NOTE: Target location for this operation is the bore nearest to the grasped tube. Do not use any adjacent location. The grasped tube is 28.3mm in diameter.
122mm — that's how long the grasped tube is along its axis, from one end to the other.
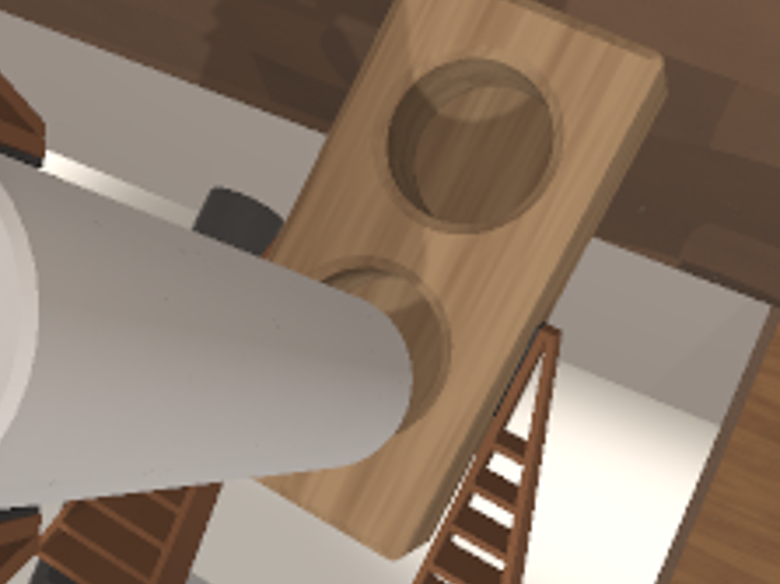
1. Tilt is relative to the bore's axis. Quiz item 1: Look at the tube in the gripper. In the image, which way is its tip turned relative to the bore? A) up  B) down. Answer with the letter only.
B

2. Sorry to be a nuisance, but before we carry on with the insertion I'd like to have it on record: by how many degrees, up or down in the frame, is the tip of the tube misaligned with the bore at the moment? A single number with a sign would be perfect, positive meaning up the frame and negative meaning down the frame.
-2°

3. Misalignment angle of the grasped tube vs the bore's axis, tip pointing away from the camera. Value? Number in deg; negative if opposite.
1

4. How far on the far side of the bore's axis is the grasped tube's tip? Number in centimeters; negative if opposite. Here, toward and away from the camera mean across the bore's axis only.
-0.03

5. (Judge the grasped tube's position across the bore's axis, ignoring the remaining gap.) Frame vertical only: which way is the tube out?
Toward the bottom

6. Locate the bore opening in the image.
[359, 348]

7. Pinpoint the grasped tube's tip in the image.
[324, 379]

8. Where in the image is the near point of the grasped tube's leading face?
[411, 383]

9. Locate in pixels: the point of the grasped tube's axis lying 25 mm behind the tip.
[277, 373]

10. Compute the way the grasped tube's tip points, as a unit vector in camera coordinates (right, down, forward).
[0.33, 0.06, 0.94]

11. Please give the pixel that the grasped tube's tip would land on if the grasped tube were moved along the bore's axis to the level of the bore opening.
[359, 379]

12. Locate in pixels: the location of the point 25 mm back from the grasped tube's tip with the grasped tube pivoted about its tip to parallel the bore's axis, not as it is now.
[273, 379]

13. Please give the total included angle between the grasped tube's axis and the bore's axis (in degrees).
2
